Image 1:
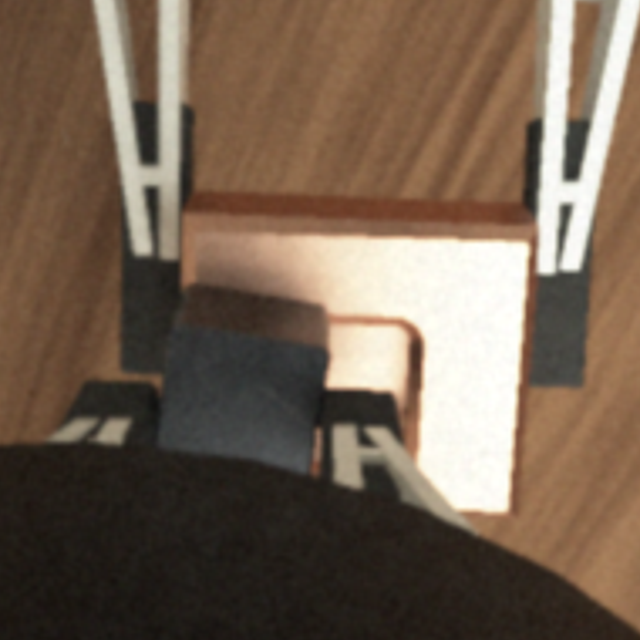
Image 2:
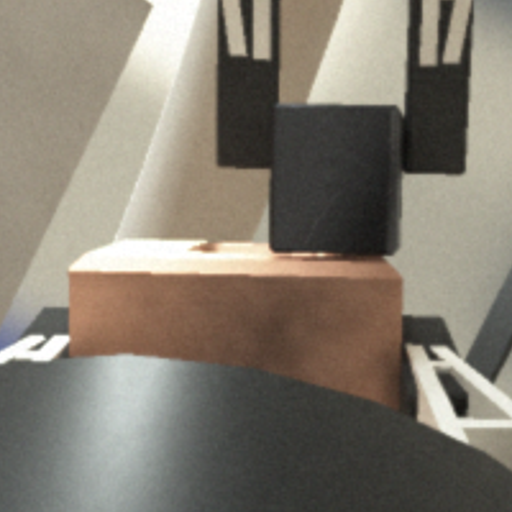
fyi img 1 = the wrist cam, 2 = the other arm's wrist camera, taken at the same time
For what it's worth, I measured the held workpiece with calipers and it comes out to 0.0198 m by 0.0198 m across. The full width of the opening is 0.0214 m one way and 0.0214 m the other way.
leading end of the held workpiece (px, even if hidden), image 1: (247, 362)
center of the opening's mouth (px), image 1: (331, 403)
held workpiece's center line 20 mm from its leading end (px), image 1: (240, 407)
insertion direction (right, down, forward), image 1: [-0.04, -0.34, 0.94]
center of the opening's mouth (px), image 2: (266, 249)
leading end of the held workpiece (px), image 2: (337, 251)
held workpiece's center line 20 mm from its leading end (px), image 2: (339, 125)
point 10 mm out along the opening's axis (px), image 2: (267, 188)
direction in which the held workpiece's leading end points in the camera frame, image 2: [-0.02, 0.98, 0.17]
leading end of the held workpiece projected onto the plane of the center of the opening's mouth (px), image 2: (337, 253)
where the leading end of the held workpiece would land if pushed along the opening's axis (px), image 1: (247, 361)
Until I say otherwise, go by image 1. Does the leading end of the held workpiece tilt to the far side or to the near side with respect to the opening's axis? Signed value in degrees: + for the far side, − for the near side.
-1
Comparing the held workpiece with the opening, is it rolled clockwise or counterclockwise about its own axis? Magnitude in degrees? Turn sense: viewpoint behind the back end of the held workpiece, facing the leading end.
clockwise, 8°
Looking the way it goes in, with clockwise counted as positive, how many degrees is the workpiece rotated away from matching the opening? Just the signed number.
+8
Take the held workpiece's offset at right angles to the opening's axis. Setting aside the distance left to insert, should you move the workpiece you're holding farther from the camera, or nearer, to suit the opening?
Farther
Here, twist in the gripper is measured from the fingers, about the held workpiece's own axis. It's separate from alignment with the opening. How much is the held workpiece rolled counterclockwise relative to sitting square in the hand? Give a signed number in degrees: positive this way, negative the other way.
-8
